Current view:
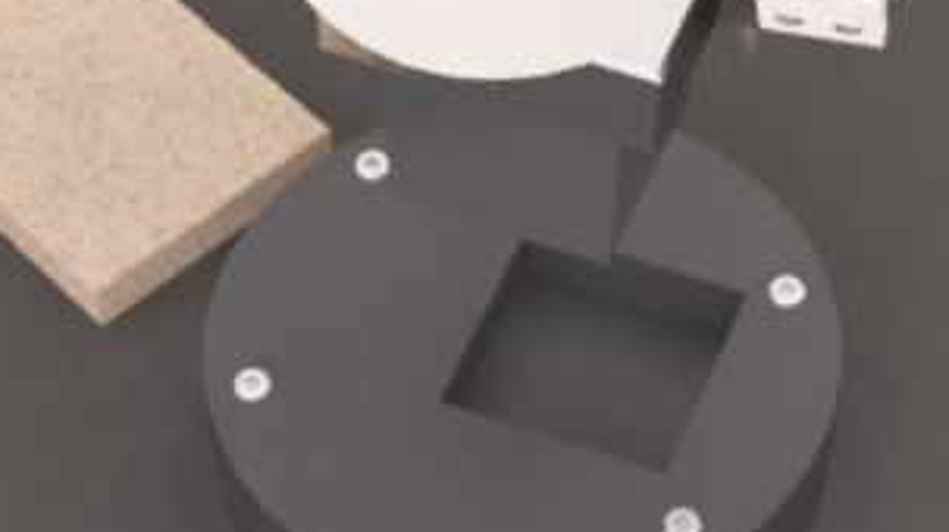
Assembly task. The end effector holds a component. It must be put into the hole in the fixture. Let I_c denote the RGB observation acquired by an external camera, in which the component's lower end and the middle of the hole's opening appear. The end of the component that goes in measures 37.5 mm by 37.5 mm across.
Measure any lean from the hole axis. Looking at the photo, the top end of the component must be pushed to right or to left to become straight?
left

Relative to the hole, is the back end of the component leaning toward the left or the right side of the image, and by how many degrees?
Toward the right side, 2 degrees

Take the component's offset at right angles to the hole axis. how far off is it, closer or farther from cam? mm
farther, 17.0 mm

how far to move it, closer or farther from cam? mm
closer, 17.0 mm
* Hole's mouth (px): (595, 347)
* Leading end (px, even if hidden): (539, 147)
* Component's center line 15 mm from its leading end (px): (542, 86)
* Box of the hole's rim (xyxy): [439, 226, 748, 474]
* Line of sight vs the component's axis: 39°
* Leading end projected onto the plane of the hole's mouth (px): (539, 265)
